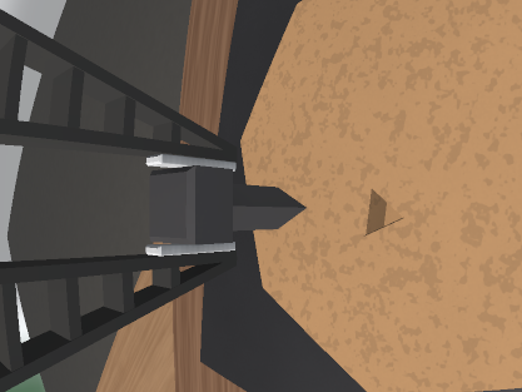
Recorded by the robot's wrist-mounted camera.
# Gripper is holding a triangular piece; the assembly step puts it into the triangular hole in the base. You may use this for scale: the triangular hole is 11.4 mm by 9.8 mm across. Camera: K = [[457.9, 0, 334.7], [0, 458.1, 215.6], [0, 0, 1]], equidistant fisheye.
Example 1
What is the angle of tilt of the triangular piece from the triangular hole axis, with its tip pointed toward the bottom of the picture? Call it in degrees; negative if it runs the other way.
0
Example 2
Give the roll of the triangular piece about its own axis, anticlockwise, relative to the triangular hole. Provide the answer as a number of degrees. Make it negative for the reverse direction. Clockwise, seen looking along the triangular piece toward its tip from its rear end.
8
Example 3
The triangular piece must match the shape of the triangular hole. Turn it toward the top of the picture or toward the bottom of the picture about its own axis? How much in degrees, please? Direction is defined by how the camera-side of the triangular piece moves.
Down, 8°
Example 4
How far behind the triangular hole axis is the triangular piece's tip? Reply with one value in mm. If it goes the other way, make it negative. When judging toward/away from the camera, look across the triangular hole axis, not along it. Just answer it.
9.3
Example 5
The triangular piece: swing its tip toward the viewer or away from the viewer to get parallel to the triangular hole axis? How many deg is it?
Toward, 6°
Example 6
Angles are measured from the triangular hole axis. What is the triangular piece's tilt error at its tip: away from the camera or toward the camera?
The tip is off by 6° away from the camera.
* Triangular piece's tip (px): [287, 208]
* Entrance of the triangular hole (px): [379, 213]
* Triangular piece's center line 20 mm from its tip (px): [219, 206]
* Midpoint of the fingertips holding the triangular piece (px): [228, 206]
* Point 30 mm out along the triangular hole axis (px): [288, 211]
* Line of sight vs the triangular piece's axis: 39°
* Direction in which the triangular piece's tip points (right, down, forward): [0.54, 0.00, 0.84]
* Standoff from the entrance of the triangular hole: 21.1 mm
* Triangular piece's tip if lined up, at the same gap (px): [320, 211]
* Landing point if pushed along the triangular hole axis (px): [348, 210]
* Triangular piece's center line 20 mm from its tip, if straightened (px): [211, 205]
